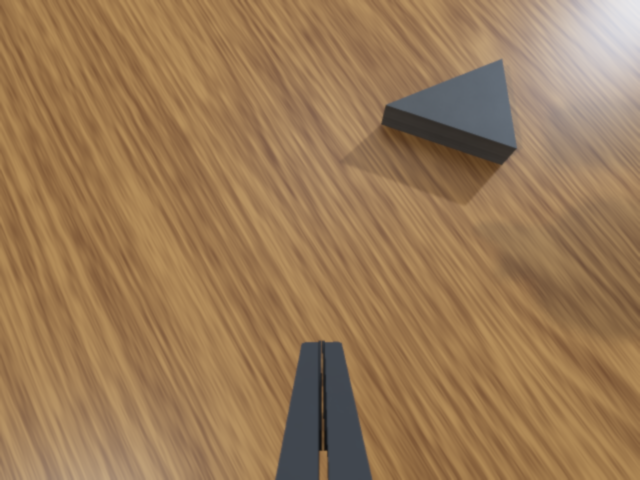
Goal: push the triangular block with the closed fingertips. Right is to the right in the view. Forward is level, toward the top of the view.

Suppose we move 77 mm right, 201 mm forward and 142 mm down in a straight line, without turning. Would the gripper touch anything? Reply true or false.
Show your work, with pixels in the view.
Path of the gripper's tip: [321, 349] to [429, 62]
Height above the table: 170 mm to 29 mm
Nothing is in the way.
Answer: false
